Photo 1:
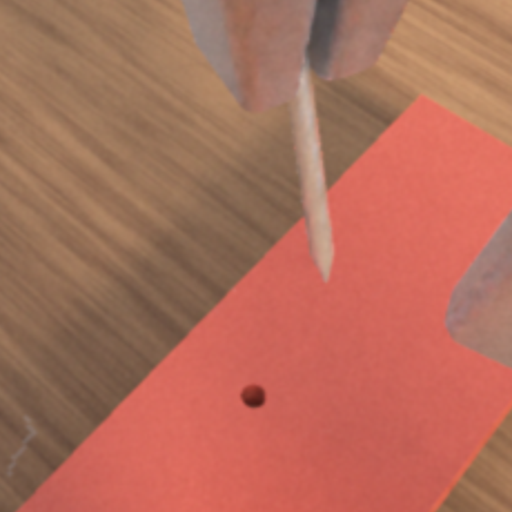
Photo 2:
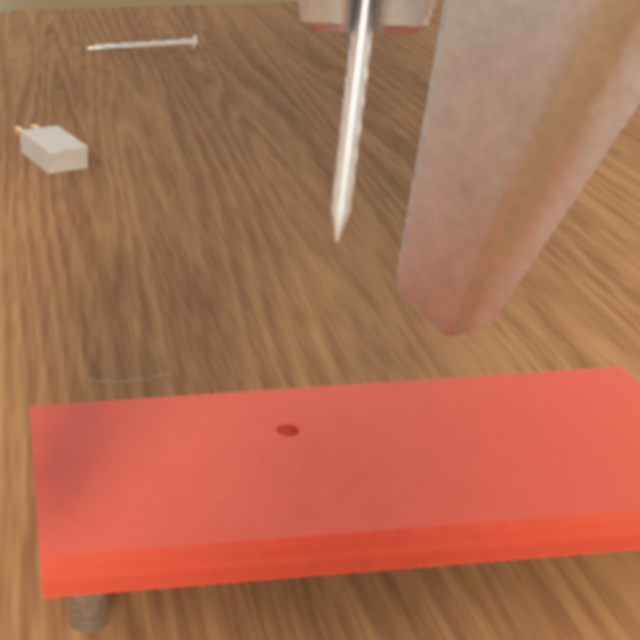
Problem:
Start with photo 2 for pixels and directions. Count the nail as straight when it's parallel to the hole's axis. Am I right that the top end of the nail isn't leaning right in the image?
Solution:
No
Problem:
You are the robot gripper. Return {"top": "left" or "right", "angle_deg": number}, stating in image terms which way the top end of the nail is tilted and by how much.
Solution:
{"top": "right", "angle_deg": 2}
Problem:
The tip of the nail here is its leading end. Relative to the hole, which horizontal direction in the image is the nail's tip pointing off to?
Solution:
Left
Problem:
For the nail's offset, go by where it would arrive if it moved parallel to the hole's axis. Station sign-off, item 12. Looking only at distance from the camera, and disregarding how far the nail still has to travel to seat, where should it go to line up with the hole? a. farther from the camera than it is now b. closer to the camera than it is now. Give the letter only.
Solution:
a
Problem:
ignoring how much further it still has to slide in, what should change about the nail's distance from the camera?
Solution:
make it farther
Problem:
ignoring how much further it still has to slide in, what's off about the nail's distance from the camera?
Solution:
it's too close
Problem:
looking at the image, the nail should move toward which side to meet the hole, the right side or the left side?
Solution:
the left side
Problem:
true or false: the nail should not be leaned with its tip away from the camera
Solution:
false
